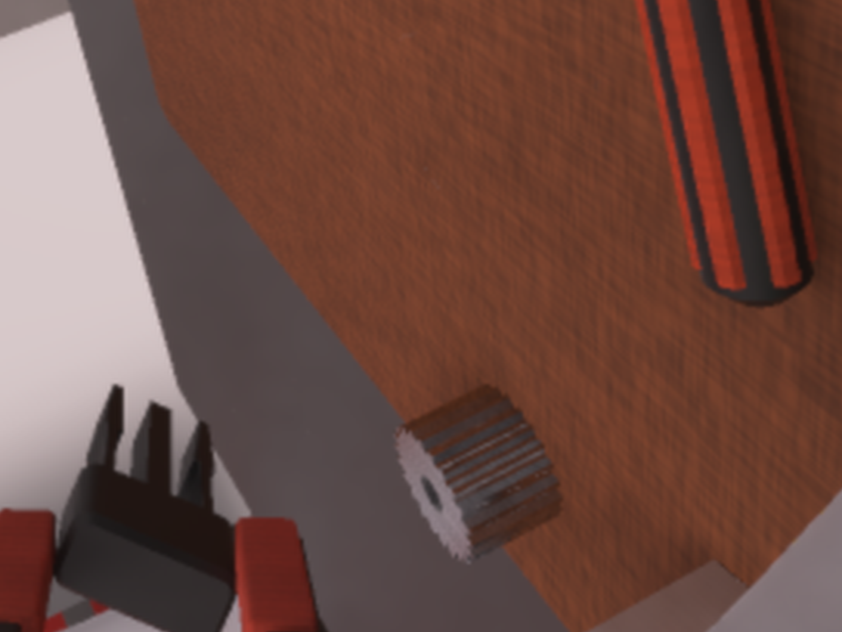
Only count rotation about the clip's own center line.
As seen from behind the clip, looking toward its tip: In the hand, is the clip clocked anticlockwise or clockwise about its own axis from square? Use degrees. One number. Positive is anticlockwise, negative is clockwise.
-22
